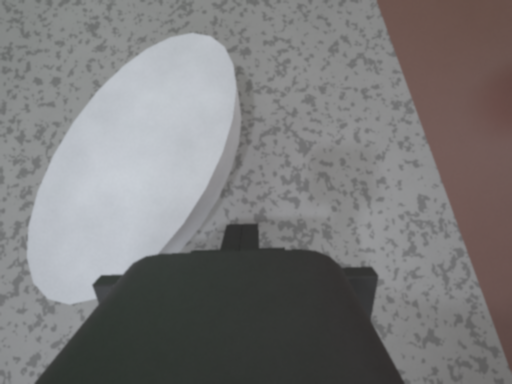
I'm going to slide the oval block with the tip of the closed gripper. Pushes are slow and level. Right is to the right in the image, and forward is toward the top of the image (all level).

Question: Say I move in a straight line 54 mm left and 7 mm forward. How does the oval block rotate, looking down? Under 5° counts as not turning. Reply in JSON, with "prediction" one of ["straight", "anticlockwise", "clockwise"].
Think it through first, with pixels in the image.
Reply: The push goes from [243, 235] to [151, 224].
In the image, it goes mostly left.
The center of mass is at [152, 163]. Projected to the push's height, it's at [157, 166].
The push's line passes below the center of mass.
Pushing left, below the center of mass, turns it clockwise.
Answer: {"prediction": "clockwise"}

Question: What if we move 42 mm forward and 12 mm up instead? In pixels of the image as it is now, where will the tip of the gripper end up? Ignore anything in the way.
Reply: [242, 158]
